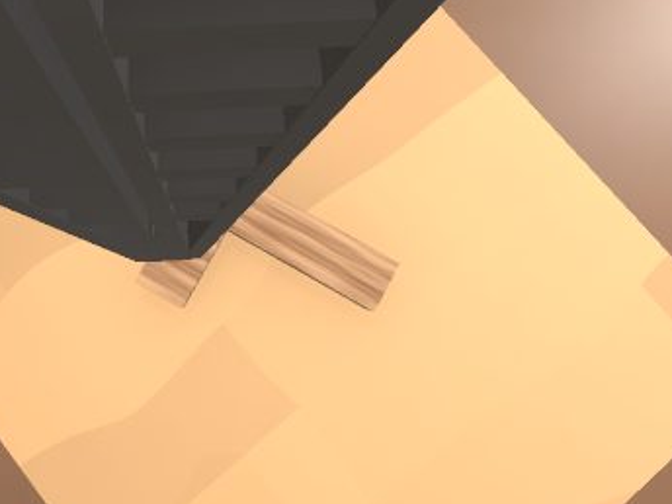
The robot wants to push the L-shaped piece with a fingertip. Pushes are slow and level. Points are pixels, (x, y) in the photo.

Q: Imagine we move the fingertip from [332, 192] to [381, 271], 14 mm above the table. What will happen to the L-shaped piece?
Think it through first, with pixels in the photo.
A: In the photo, it goes mostly down.
The center of mass is at [257, 240].
The push's line passes right of the center of mass.
Pushing down, right of the center of mass, turns it clockwise.
Answer: It slides, and turns clockwise by about 10° (seen from above).
